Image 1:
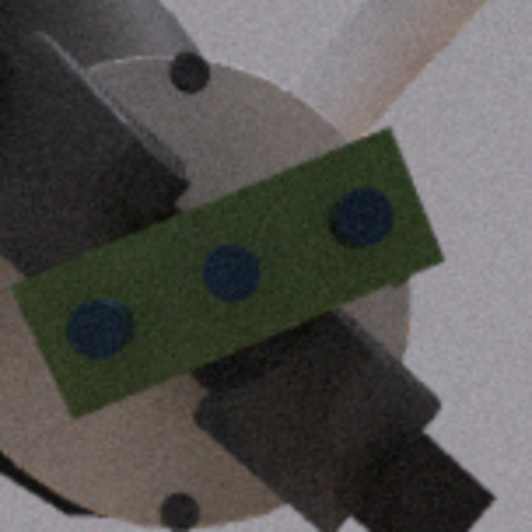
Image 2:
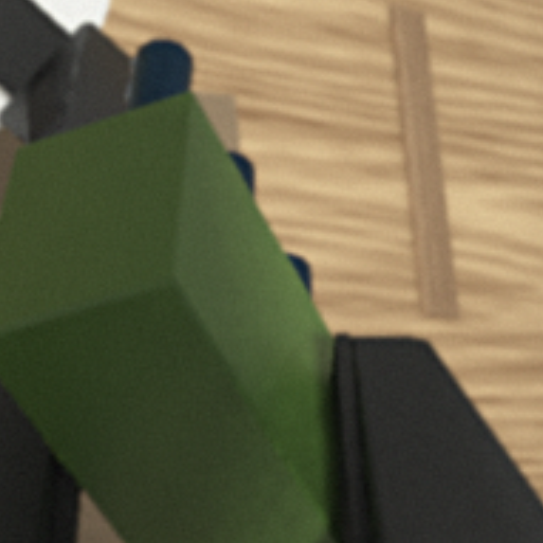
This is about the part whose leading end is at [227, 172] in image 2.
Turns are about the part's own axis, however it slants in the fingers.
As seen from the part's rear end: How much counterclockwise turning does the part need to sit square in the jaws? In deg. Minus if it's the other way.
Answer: -25
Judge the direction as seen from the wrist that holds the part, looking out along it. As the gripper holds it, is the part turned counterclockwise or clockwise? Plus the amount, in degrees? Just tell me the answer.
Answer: 25° counterclockwise
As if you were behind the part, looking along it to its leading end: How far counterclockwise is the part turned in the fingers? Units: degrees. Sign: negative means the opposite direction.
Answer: 25
